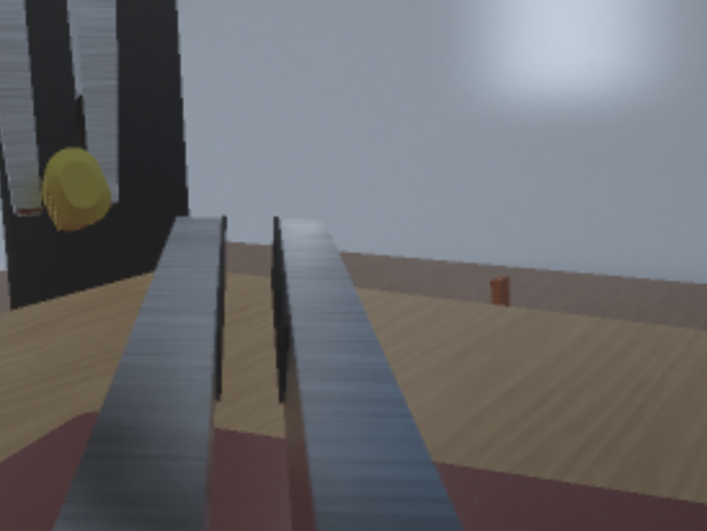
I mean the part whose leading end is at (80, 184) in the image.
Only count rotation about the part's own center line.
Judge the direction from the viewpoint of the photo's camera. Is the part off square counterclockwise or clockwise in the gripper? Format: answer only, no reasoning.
counterclockwise
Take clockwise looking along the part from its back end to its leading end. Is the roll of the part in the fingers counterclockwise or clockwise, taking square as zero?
clockwise
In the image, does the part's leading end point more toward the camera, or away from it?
toward
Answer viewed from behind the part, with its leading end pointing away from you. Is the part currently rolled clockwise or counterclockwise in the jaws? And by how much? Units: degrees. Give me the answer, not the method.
19° clockwise
